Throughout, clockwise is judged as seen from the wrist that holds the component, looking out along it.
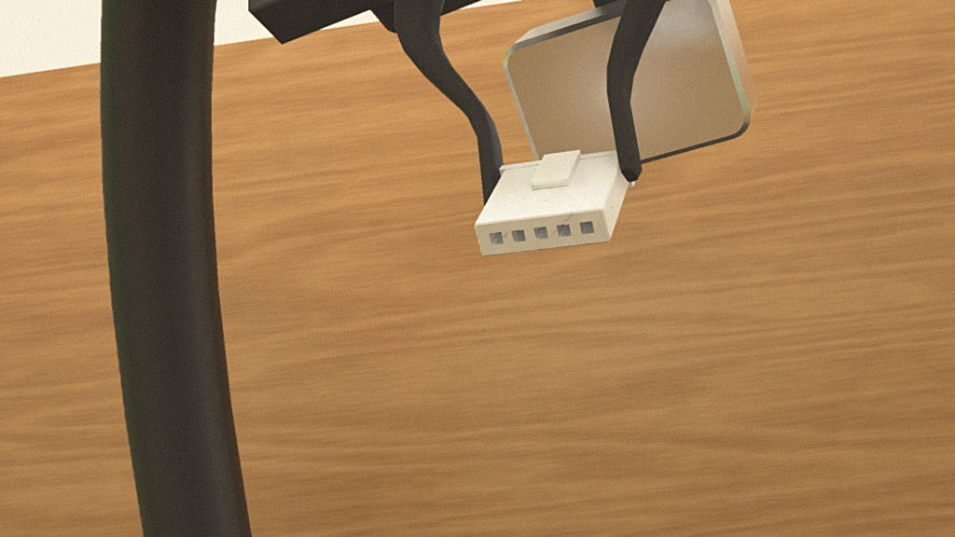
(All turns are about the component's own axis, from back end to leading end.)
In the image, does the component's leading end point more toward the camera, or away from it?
Toward
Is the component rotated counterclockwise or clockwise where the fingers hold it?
Counterclockwise
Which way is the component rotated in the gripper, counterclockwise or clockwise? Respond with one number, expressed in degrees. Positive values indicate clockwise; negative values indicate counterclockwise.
-10
